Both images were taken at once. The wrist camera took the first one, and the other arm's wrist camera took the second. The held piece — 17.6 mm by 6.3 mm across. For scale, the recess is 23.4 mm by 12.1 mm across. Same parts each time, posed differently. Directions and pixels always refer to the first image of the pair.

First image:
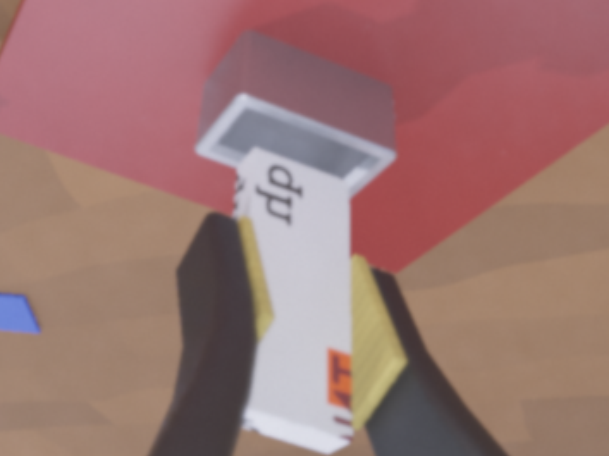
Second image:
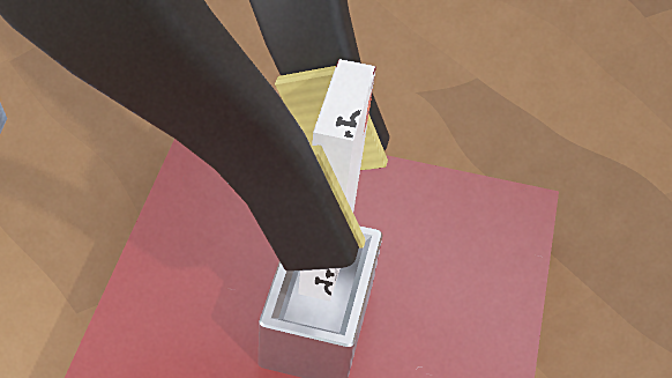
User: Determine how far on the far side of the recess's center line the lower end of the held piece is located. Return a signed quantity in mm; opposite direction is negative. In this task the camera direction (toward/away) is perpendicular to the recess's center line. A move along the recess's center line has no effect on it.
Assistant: 0
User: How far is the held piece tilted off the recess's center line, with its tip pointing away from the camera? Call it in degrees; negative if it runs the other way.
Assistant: 0.0
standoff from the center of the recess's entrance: 4 mm

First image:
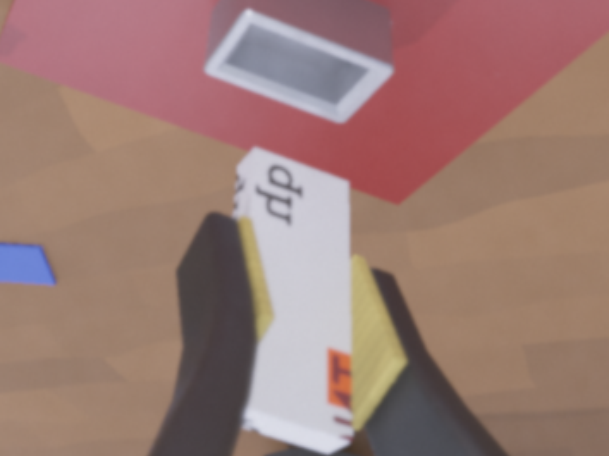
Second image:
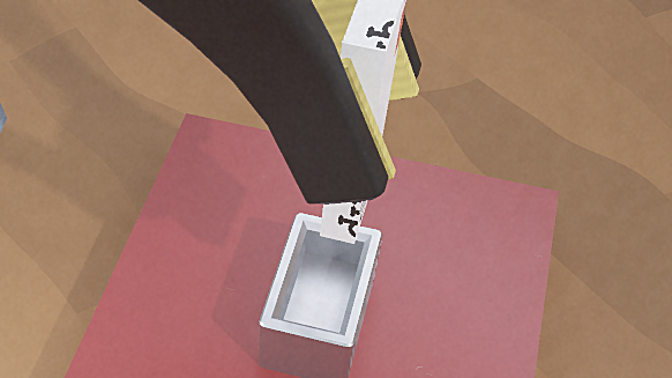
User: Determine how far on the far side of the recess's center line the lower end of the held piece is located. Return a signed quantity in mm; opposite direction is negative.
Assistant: 3
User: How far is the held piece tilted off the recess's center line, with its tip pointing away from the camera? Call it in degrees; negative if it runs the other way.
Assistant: 0.0
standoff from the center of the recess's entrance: 20 mm

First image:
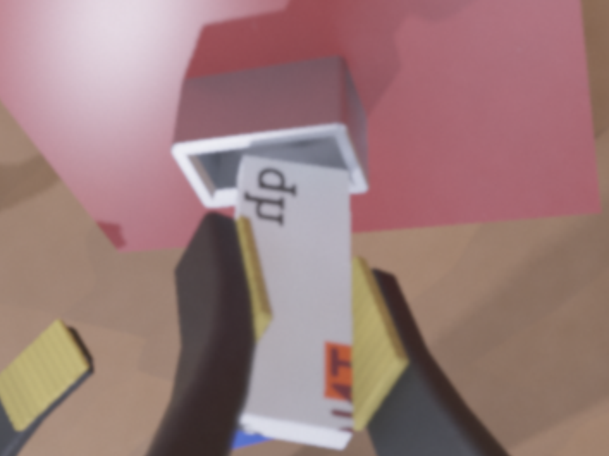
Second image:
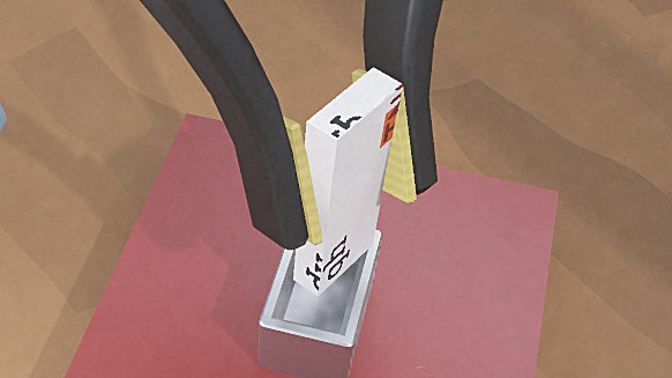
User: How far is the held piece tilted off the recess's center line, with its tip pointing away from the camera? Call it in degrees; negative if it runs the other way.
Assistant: 0.0
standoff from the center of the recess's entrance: 0 mm

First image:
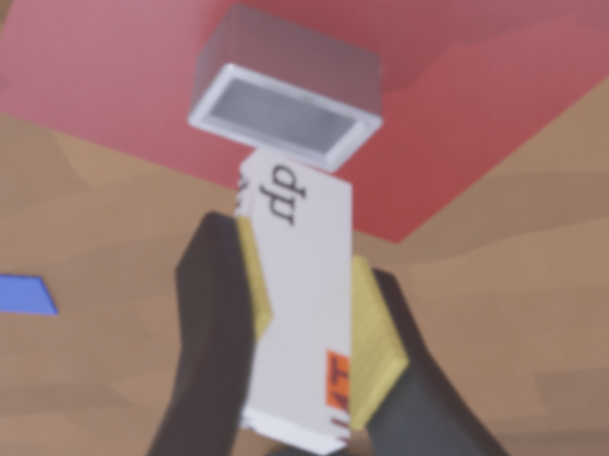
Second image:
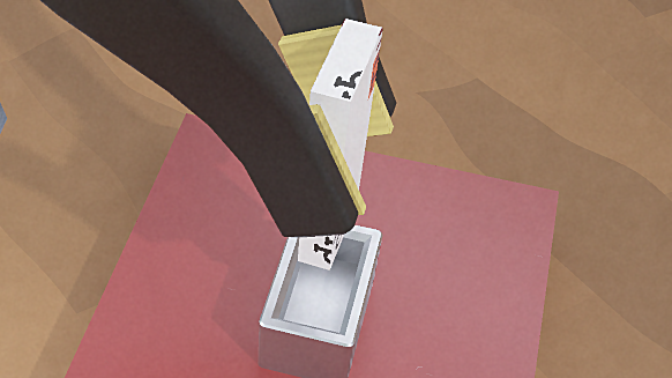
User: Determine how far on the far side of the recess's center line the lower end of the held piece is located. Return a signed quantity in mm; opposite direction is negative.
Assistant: 1
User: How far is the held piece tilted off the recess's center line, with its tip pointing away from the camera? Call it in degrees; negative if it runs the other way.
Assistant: 0.8
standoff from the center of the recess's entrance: 10 mm

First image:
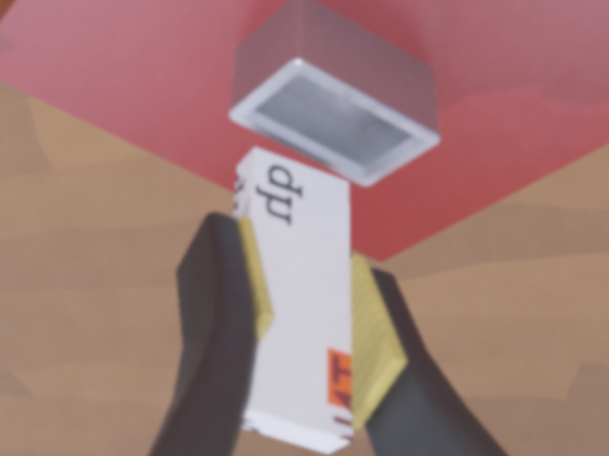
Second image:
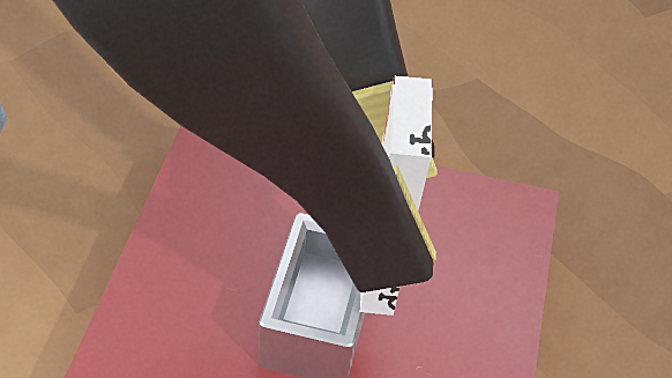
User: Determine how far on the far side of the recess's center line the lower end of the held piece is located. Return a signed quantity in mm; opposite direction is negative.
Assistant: 9
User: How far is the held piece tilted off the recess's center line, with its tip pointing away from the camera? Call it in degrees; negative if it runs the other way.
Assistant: 0.0
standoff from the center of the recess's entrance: 3 mm

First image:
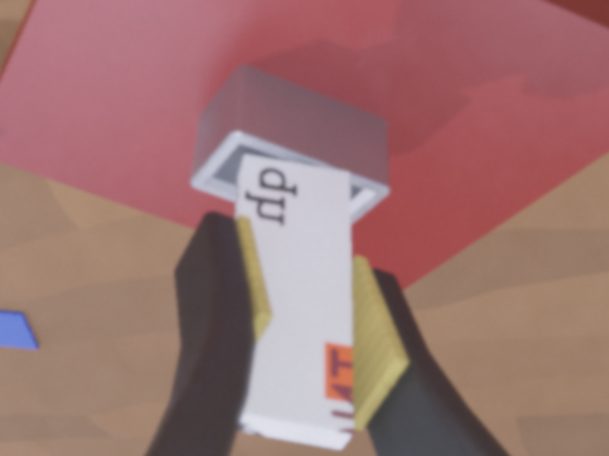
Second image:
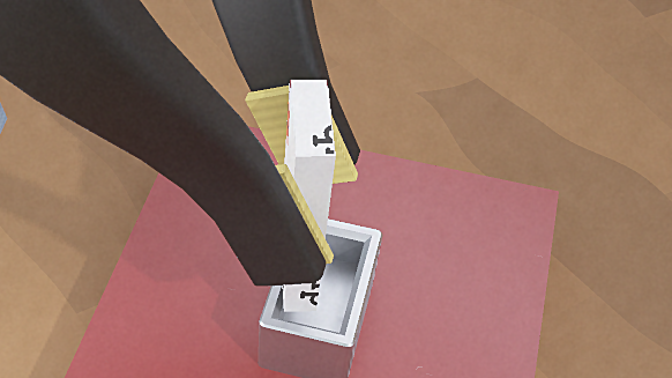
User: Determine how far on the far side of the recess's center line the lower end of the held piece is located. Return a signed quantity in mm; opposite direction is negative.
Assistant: -5
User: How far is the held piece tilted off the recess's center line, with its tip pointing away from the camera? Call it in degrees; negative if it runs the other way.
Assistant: 0.0
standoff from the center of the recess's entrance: 0 mm
